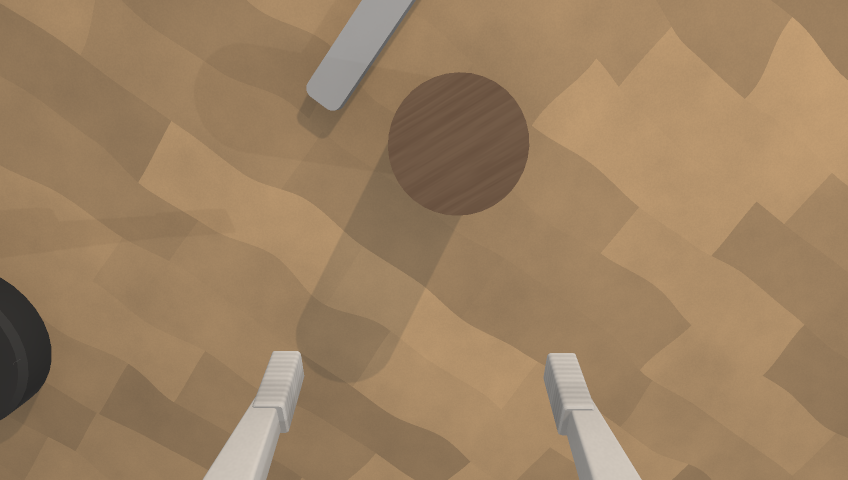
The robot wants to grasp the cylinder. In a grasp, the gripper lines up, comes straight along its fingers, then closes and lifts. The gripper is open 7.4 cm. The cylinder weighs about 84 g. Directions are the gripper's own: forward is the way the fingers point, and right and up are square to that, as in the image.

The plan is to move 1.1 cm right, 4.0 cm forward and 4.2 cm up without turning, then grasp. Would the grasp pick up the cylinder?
No.

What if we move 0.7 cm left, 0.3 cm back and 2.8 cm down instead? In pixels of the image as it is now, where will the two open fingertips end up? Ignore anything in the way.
[288, 433] and [513, 434]

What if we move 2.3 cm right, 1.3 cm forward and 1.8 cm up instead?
[380, 291] and [619, 293]

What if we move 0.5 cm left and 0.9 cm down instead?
[289, 385] and [524, 386]

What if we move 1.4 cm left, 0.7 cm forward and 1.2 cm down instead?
[268, 375] and [492, 377]
